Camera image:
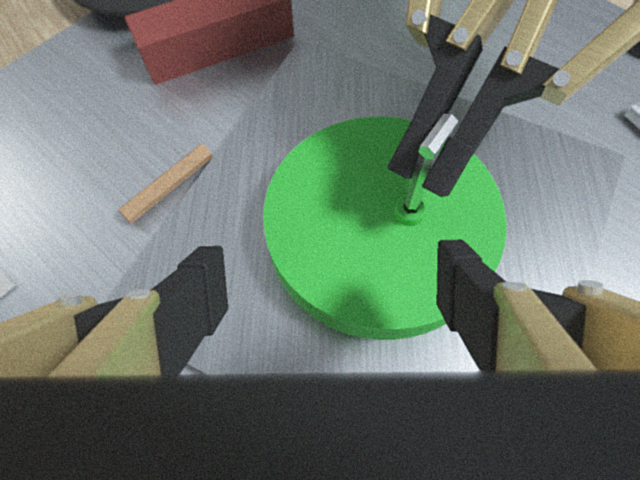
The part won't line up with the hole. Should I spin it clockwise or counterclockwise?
Spin it 7° counterclockwise.

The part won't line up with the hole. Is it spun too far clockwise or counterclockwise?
It's spun 7° too far clockwise.
